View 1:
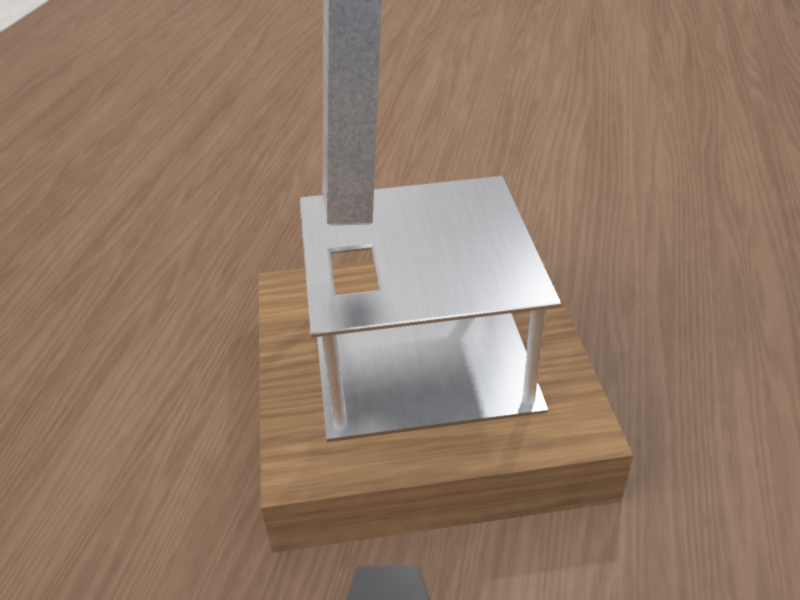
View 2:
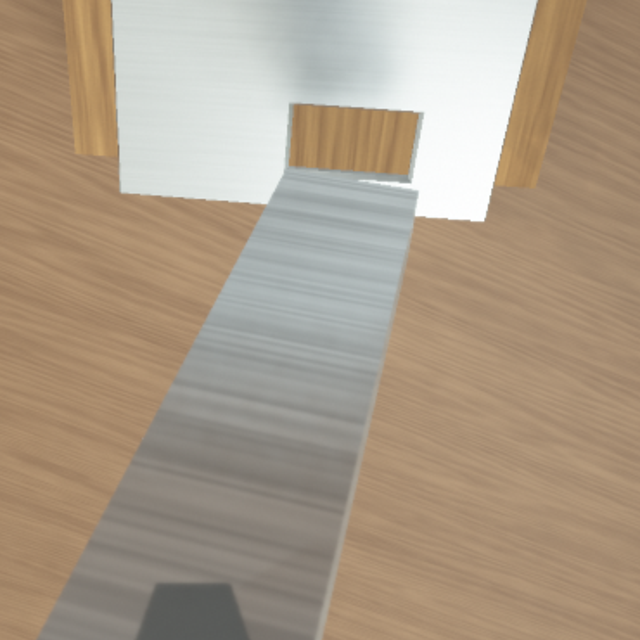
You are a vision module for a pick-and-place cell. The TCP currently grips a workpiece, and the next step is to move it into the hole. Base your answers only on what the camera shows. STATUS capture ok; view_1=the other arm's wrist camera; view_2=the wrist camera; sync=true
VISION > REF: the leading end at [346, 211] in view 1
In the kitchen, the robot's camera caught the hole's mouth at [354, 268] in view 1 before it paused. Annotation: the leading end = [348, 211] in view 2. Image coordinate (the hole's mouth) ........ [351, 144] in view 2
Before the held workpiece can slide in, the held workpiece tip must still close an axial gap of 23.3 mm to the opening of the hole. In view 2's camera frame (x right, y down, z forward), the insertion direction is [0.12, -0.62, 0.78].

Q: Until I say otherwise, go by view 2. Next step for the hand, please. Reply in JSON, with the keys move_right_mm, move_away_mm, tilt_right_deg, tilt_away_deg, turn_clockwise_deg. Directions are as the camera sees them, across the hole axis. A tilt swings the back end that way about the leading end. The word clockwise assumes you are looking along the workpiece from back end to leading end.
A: {"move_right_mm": 0.8, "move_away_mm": -0.5, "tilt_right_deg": 9, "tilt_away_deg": 8, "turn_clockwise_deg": 0}

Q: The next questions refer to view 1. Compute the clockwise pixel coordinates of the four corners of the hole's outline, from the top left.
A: [329, 249], [371, 245], [379, 289], [335, 294]

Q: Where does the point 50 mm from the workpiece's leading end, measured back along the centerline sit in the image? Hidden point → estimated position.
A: [350, 52]

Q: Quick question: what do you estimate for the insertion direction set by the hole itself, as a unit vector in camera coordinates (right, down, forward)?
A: [0.04, 0.76, 0.65]

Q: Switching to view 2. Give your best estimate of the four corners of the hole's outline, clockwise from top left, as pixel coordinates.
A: [293, 106], [419, 115], [408, 179], [288, 170]

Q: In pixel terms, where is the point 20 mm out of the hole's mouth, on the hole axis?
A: [352, 198]

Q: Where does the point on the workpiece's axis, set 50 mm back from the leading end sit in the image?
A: [290, 370]

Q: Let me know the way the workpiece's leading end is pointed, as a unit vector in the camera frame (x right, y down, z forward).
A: [0.28, -0.50, 0.82]

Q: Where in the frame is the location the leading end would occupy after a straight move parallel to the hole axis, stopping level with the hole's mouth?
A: [348, 146]

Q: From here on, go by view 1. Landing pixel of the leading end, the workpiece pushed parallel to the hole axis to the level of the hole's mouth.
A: [352, 267]
